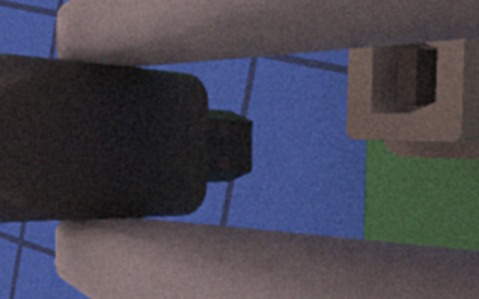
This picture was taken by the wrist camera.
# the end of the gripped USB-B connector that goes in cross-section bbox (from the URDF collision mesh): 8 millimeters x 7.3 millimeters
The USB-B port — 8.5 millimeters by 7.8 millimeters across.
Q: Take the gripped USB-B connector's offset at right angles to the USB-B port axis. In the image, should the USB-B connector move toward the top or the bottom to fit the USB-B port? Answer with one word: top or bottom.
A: top
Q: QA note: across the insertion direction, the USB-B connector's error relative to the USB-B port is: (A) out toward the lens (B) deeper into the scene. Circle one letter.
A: B
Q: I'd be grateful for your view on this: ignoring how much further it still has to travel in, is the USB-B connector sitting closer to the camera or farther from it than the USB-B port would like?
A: farther
